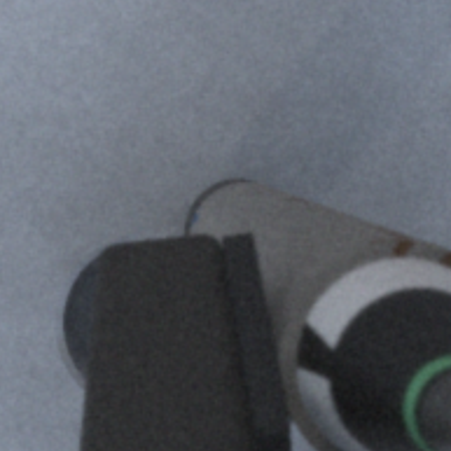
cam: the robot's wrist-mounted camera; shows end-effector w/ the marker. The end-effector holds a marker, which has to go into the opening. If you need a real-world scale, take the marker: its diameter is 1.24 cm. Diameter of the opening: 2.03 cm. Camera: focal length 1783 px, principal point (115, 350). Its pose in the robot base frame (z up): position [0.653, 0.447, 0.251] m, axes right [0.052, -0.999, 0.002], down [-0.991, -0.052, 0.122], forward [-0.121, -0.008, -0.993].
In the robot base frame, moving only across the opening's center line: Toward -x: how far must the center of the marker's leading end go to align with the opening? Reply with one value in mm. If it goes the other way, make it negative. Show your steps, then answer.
Move to the right ≈ -10.5 mm, along [0.05, -1.00, 0.00]
Move toward the bottom of the picture ≈ 11.6 mm, along [-1.00, -0.05, 0.00]
x: -10.5 × 0.05 + 11.6 × -1.0 = -12.1 mm
Answer: +12.1

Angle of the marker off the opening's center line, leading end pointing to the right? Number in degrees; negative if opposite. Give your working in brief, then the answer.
Leading end at (236, 231)
50 mm back along its center line: (275, 261)
If it were straight, that would be at (275, 261)
The difference has a component of 0.0 px to the left
At about 11.15 px/mm, that's 0.0 / 11.15 = 0.0 mm
Its tail end leans asin(0.0 / 50) = 0° that way
Answer: 0

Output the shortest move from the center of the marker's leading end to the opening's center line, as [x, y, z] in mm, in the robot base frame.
[-12.1, 9.9, 0.0]

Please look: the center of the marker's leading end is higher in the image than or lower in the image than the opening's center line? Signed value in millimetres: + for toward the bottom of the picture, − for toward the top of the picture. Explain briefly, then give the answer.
Leading end at (236, 231), opening at (146, 324)
Gap along the axis ≈ 5.3 mm
Pushed straight in, it lands at (233, 228)
Its miss has a component of 95.5 px toward the top of the picture
Scale that way ≈ 8.26 px/mm
Offset = 95.5 / 8.26 = 11.6 mm
Answer: -11.6

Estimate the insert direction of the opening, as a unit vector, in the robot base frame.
[0.00, 0.00, -1.00]

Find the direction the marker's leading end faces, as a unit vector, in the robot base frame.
[0.00, 0.00, -1.00]

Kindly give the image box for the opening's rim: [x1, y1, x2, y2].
[63, 241, 229, 406]

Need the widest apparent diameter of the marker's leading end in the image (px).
88 px

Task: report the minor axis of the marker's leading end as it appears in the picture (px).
87 px

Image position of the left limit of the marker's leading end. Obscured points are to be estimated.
(192, 231)

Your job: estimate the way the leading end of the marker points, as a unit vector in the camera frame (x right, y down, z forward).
[0.00, -0.12, 0.99]

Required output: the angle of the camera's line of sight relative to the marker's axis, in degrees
5 degrees

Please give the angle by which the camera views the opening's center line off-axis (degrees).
6 degrees

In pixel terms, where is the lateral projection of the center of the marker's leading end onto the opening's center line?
(147, 329)
